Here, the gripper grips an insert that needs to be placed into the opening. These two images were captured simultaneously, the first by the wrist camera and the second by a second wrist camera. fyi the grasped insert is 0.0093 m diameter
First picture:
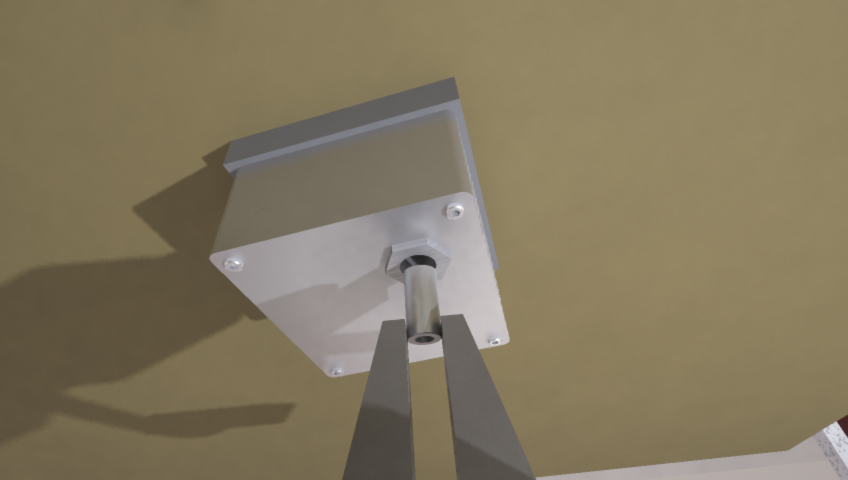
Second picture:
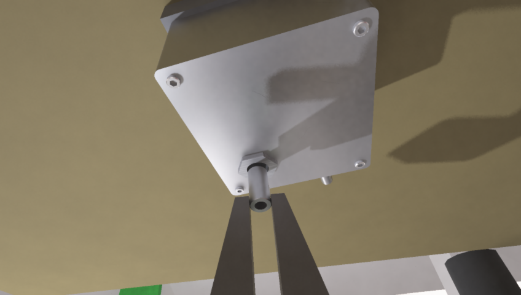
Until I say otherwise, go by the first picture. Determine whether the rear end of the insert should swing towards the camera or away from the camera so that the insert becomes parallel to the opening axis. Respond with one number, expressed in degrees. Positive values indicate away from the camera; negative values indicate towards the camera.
-10
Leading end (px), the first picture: [419, 272]
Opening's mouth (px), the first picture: [418, 266]
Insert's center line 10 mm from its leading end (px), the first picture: [422, 305]
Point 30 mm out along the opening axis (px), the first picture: [426, 363]
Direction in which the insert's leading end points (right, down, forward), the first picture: [-0.07, -0.85, 0.53]
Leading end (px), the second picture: [257, 173]
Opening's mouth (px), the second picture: [257, 169]
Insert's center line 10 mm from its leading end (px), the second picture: [258, 188]
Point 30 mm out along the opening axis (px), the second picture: [262, 227]
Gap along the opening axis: 0.23 cm
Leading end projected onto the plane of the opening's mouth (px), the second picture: [257, 169]
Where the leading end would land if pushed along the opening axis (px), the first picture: [419, 266]
